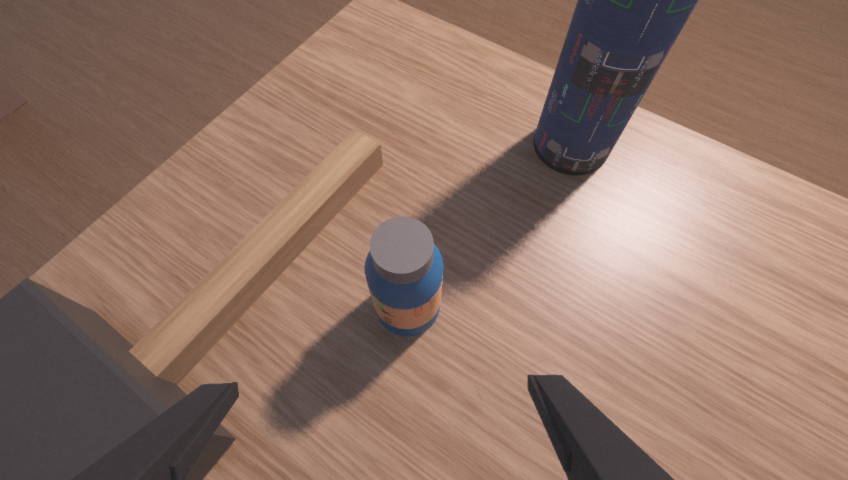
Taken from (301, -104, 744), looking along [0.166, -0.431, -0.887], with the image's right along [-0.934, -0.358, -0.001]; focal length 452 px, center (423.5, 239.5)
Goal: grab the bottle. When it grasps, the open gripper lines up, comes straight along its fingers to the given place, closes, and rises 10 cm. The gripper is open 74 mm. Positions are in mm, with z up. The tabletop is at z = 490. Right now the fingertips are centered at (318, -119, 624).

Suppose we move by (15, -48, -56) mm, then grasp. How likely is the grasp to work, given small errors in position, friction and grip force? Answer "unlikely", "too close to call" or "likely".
unlikely
